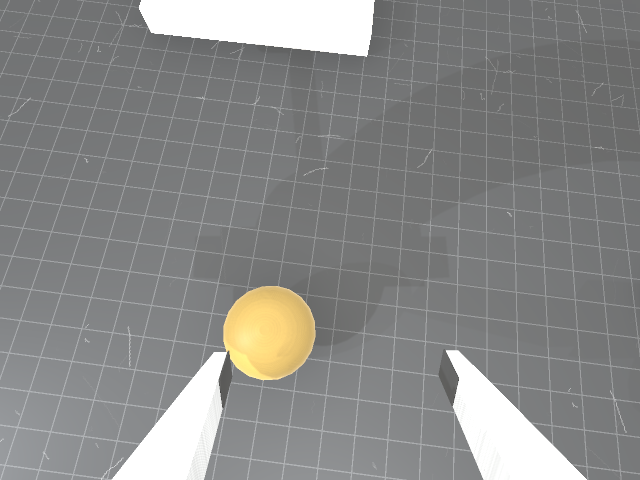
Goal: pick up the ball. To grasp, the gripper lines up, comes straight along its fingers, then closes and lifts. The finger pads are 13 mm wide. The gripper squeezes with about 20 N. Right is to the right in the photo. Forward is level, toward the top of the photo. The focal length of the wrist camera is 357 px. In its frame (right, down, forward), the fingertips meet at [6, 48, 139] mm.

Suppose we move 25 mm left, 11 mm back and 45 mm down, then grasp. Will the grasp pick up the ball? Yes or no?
No

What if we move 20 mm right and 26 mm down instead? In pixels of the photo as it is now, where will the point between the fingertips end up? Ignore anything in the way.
[375, 359]
